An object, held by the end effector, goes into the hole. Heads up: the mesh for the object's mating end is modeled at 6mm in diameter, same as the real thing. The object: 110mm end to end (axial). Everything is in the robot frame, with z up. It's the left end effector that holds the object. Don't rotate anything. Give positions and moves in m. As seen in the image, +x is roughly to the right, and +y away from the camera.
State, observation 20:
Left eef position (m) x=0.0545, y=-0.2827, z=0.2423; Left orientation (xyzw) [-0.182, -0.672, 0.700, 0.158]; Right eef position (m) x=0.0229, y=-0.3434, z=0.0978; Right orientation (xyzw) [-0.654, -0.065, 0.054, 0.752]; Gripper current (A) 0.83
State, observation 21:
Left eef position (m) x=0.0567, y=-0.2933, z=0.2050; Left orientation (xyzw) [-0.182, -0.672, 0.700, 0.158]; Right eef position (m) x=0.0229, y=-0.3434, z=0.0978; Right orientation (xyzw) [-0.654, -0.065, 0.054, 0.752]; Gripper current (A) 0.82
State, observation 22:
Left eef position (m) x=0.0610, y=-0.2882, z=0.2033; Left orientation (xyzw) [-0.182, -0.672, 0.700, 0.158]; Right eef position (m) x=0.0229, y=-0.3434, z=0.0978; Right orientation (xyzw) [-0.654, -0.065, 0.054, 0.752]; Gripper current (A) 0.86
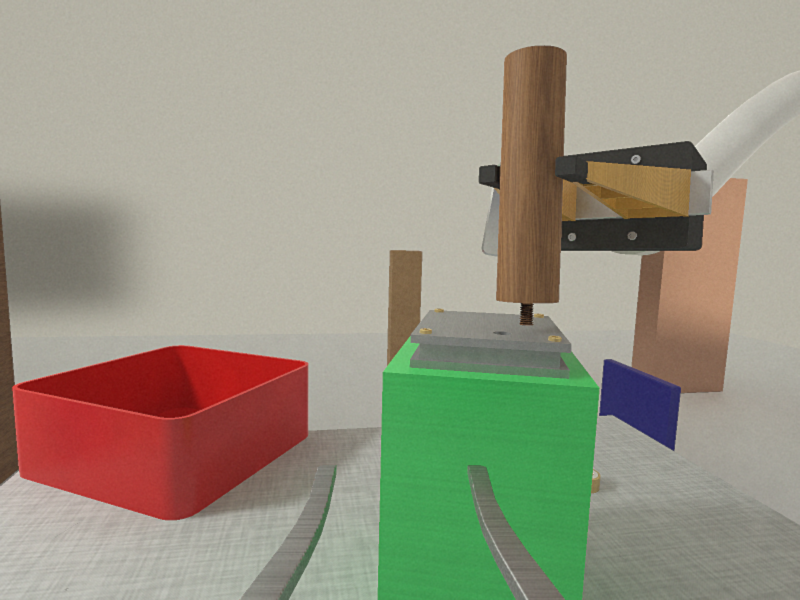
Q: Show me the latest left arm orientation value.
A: [-0.182, -0.672, 0.700, 0.158]

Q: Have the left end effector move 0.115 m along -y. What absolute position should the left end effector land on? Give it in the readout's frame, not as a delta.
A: x=0.0610, y=-0.4032, z=0.2033
